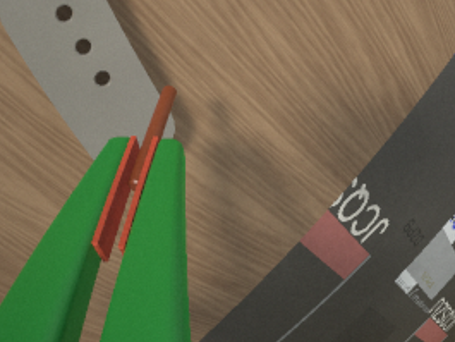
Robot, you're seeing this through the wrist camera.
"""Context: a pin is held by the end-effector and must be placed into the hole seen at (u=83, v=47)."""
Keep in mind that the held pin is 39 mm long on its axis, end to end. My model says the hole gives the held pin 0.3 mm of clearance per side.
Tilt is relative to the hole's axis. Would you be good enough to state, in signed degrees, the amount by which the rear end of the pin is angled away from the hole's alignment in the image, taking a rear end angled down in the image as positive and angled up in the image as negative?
+14°

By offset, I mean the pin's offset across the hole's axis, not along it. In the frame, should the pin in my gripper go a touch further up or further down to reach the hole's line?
up

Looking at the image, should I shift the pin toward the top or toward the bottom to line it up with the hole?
Shift it toward the top of the image.

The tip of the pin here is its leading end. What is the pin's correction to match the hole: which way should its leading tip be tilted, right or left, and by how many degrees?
Left, 30 degrees

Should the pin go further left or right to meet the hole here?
left

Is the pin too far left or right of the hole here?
right

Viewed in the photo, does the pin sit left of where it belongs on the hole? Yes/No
No
